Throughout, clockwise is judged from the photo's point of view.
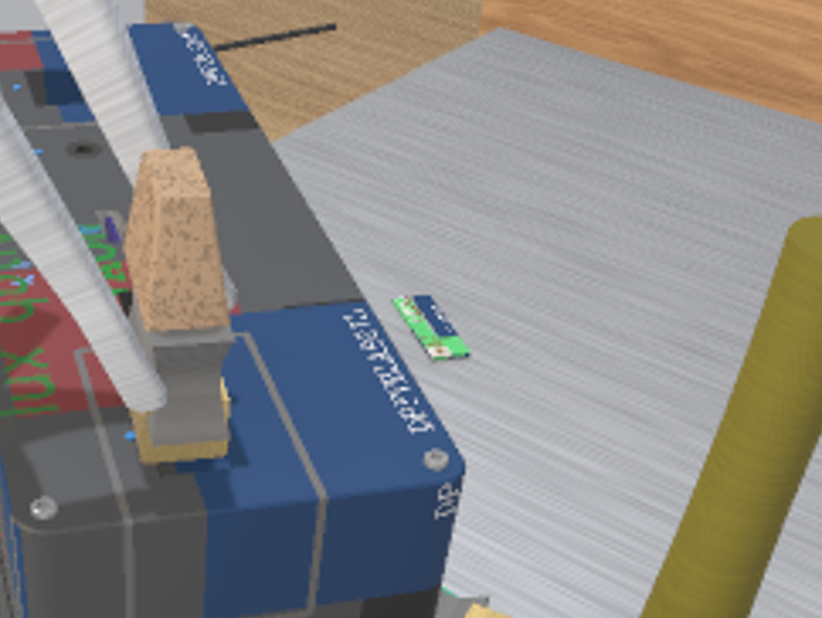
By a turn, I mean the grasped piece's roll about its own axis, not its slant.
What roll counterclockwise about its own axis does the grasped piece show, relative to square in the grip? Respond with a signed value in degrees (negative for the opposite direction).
30.9
